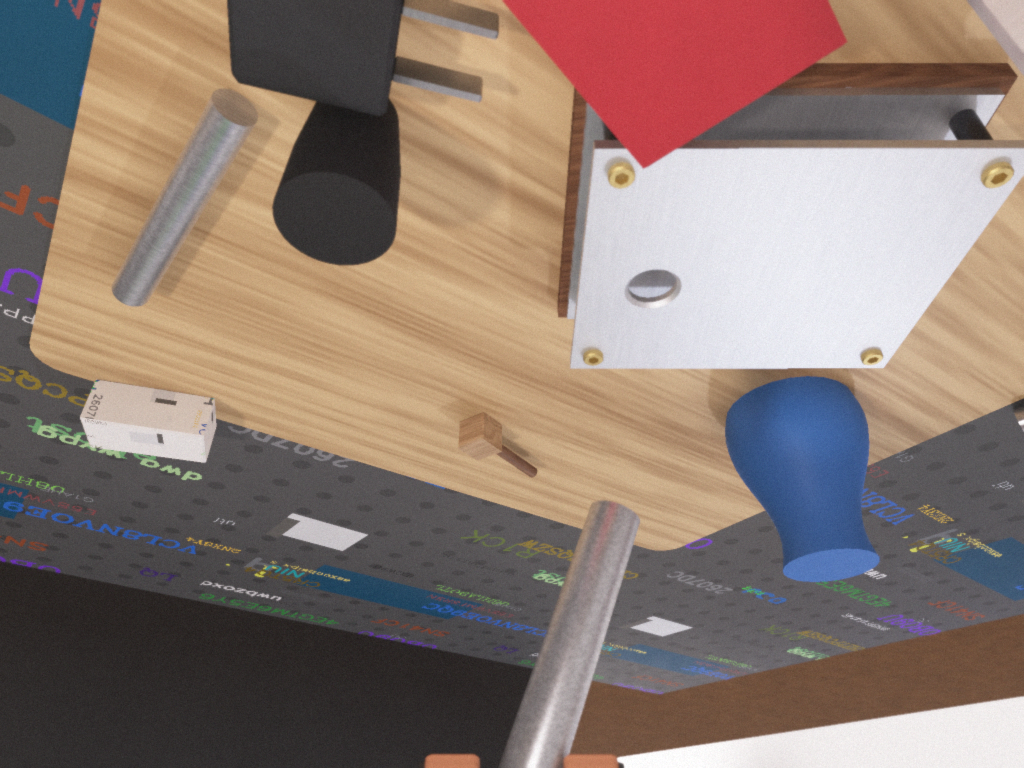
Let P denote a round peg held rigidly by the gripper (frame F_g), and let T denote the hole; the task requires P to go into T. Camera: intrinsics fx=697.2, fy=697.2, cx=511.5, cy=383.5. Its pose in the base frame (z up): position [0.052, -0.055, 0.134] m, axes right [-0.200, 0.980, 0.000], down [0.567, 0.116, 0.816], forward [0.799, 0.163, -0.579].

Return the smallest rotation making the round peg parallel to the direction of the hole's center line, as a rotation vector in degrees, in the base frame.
[-21, -6, 0]
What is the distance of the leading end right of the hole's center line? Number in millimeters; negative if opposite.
-13.2
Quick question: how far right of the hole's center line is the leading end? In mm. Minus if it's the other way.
-13.2
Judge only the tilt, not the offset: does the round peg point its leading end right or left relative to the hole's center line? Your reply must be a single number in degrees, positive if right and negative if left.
21
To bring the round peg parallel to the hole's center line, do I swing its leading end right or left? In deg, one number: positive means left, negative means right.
21
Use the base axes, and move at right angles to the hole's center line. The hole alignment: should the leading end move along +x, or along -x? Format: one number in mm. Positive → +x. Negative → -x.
-5.8
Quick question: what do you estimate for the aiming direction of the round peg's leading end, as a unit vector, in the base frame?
[-0.10, 0.35, -0.93]
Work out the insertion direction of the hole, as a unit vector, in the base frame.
[0.00, 0.00, -1.00]
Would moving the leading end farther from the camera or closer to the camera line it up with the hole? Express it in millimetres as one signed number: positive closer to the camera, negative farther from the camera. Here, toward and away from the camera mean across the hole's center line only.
0.5
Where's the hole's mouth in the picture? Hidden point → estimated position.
[652, 289]
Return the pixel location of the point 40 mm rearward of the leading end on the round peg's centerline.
[541, 735]
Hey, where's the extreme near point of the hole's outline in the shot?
[651, 272]
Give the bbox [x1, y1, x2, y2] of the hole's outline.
[628, 272, 677, 305]
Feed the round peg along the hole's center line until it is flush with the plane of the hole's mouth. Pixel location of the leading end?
[595, 299]
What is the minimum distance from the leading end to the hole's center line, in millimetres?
13.2 mm
